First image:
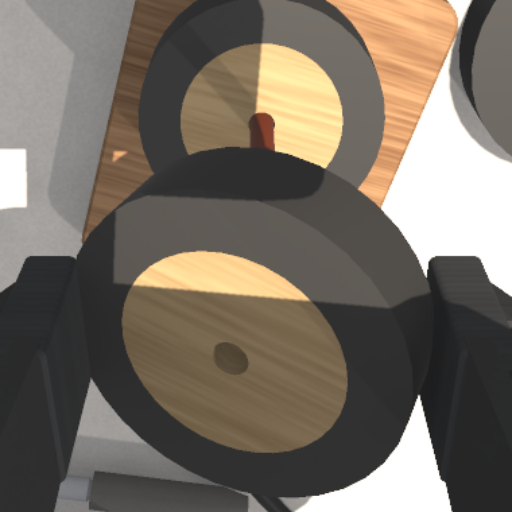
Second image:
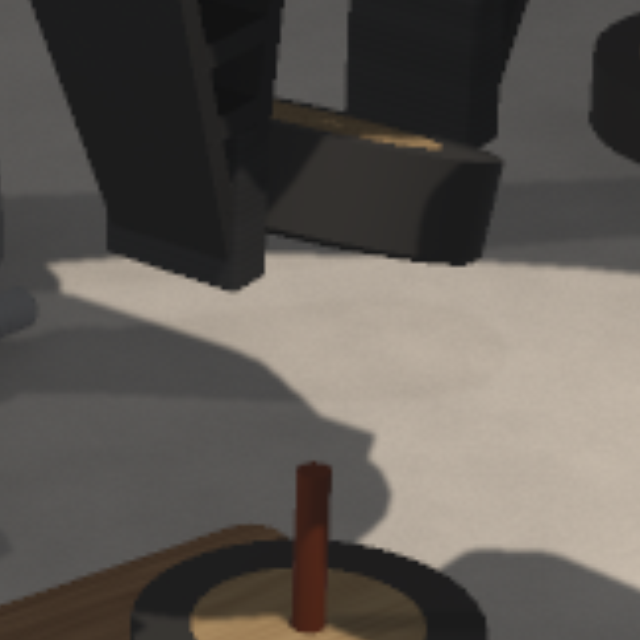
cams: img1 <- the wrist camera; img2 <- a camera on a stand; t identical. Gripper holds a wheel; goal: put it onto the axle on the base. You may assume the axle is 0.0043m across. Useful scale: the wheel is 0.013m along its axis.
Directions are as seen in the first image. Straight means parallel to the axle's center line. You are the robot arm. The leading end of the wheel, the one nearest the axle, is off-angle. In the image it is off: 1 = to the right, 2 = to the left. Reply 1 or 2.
1

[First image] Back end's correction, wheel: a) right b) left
a

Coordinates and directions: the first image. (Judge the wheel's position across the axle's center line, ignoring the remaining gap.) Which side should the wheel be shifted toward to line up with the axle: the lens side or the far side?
the lens side

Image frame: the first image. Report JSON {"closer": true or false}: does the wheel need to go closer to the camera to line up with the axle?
{"closer": true}
